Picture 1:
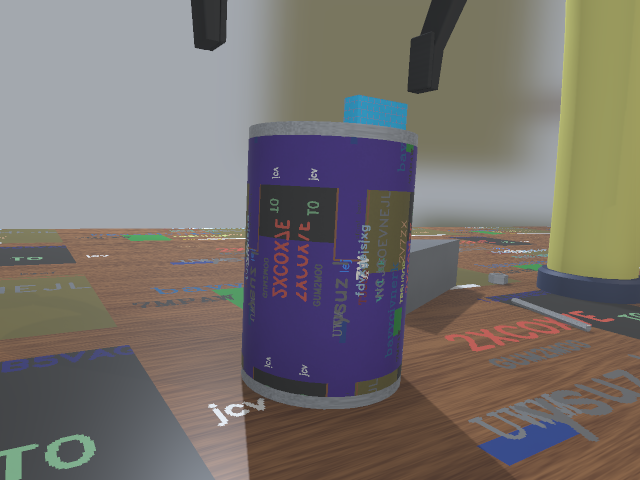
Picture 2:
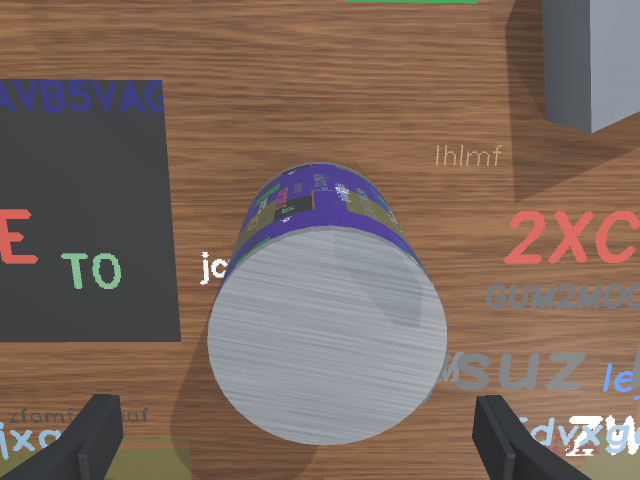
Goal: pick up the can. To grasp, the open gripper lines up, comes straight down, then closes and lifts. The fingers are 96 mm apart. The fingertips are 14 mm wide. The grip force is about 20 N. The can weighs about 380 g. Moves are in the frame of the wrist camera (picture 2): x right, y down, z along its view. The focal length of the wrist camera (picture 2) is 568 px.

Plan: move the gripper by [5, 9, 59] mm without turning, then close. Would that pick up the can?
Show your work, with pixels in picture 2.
Open fingertips: [189, 391] and [444, 392]
Their height above the table: 81 mm
Way in: clear.
The fingers overlap it by 29 mm from their tips.
They meet a corner or a slope.
That's too steep for friction to hold.
Answer: No

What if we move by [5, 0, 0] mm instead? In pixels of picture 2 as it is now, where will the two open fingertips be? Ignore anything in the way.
[140, 415] and [491, 416]

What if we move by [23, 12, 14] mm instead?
[217, 439] and [537, 439]
